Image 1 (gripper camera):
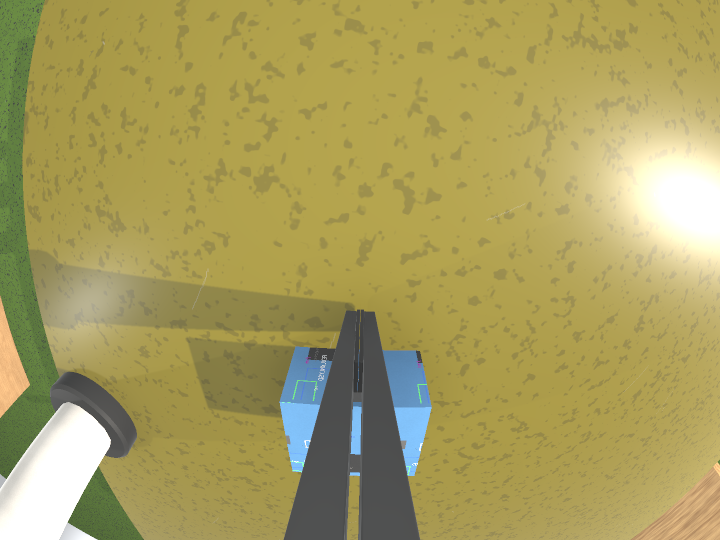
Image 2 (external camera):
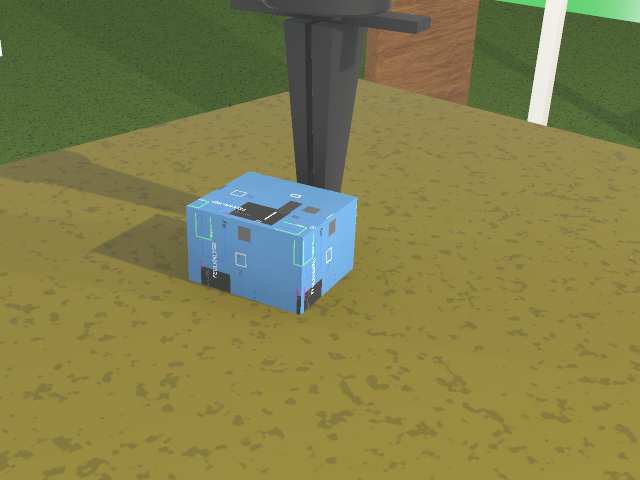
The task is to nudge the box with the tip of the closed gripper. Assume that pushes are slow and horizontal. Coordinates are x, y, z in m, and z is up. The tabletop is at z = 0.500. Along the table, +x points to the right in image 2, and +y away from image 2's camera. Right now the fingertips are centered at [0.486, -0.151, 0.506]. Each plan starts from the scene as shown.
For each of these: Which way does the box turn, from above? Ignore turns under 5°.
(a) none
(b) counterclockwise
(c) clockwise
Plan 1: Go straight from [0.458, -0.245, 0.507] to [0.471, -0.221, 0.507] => b
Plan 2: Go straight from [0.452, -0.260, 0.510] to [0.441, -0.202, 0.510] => c
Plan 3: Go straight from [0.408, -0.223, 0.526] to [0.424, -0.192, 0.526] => c
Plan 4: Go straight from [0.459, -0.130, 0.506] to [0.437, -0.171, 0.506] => b
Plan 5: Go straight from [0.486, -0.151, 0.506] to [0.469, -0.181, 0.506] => a
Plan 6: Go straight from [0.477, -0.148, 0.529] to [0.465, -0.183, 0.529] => a
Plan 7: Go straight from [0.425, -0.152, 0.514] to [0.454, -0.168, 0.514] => c
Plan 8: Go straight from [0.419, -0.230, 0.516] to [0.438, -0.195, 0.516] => c
